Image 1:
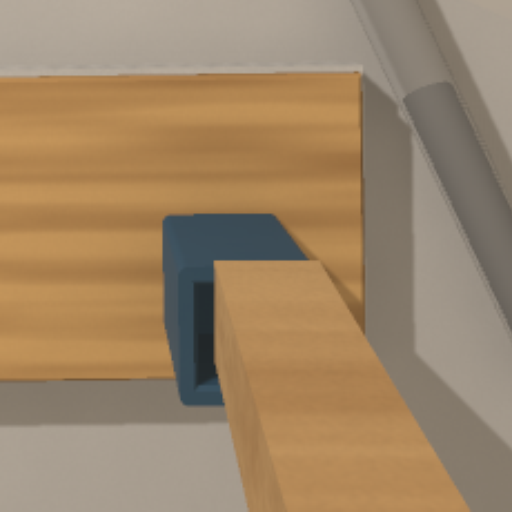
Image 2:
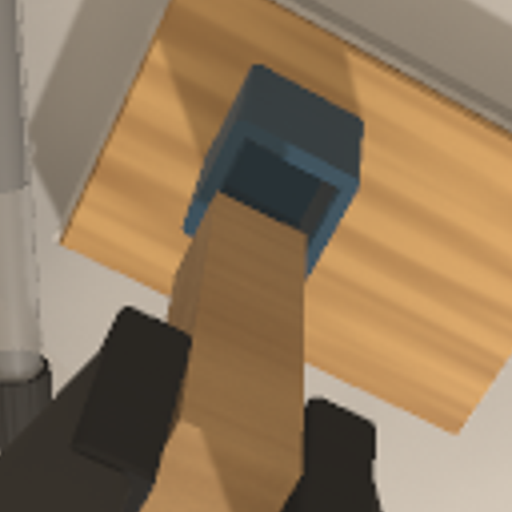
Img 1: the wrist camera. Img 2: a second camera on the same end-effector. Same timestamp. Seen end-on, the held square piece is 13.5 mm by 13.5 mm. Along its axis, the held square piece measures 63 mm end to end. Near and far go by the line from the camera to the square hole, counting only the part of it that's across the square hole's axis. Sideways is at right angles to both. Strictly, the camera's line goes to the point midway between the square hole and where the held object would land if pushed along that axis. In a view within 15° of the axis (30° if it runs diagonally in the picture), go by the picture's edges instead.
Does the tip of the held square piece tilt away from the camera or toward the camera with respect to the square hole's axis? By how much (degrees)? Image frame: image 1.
toward, 2°
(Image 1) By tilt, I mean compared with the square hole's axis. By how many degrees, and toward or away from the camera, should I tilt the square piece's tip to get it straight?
2 degrees, away from the camera.
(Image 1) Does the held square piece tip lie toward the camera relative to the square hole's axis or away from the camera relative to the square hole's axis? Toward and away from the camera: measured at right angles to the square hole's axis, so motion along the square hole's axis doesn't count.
toward
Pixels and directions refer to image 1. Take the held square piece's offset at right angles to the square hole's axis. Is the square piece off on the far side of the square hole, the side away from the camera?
No
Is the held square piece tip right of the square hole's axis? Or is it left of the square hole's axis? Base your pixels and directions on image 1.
right
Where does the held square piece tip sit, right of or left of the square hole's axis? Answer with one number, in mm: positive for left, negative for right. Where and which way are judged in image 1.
-3.6
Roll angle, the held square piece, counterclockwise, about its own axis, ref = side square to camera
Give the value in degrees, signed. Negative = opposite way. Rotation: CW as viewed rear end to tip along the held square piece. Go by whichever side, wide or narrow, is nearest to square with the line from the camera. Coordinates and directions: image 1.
-20
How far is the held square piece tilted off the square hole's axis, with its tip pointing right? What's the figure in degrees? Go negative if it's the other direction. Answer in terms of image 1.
+3
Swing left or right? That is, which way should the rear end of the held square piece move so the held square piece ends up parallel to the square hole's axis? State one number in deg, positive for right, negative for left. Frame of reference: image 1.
+3
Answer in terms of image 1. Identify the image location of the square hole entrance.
(248, 335)
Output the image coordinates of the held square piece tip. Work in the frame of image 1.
(266, 311)
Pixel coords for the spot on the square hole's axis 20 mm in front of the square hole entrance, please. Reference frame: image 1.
(283, 414)
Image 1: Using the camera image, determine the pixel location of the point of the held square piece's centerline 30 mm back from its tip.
(325, 462)
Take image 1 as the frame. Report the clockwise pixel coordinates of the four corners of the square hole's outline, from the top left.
(197, 286), (299, 284), (300, 385), (198, 387)
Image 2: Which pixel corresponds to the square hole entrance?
(270, 207)
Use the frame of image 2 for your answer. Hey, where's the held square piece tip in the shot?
(240, 254)
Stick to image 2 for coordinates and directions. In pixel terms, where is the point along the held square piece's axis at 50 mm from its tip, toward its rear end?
(220, 434)
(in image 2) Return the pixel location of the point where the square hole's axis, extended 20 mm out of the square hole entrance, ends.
(257, 268)
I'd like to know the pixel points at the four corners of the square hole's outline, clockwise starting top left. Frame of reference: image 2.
(246, 142), (337, 189), (292, 269), (204, 225)
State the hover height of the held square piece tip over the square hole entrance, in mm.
5.8 mm
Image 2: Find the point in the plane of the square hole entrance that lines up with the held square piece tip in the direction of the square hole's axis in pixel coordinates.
(244, 236)
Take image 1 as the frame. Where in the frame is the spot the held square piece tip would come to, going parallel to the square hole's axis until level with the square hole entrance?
(257, 293)
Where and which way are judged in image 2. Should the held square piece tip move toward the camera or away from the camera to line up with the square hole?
toward
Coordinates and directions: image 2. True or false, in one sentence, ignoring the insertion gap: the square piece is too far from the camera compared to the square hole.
True, it is too far from the camera.
